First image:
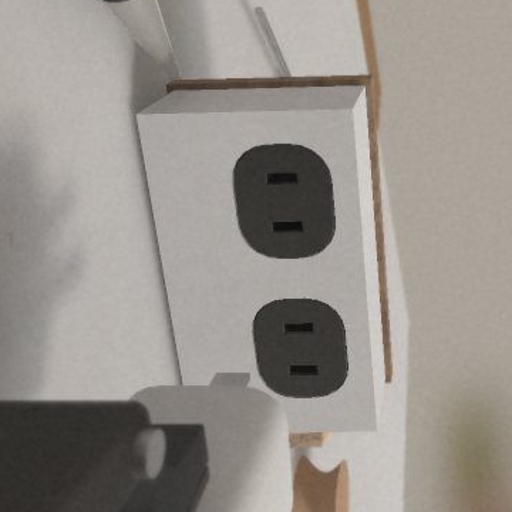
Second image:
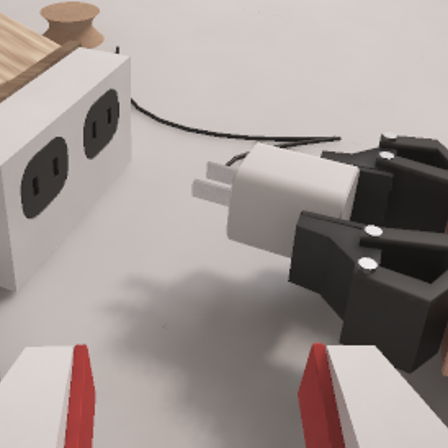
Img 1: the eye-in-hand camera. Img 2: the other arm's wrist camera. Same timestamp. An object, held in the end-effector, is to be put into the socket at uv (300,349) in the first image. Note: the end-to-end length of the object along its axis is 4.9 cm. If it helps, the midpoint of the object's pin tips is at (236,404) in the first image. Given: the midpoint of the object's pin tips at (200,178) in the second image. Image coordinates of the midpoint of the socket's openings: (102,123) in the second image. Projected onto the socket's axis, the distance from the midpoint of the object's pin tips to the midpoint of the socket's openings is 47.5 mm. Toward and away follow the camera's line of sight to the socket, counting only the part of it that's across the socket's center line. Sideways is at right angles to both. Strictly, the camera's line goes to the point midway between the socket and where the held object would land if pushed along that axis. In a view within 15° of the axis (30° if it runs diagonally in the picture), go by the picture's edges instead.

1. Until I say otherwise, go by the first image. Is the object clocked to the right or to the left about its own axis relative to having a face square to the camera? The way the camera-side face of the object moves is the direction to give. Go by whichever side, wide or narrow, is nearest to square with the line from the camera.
Left

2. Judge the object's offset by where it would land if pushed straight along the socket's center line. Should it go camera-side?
No.

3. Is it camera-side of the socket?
Yes.

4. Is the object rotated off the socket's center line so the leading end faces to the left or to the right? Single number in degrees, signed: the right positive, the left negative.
1
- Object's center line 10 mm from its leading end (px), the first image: (220,437)
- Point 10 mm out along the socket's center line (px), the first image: (292,372)
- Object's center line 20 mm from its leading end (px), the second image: (256,193)
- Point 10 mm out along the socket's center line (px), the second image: (125,128)
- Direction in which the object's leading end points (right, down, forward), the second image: [-0.90, -0.23, 0.38]
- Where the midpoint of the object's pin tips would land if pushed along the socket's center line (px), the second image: (77,148)
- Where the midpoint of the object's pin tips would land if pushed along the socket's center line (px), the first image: (290,283)
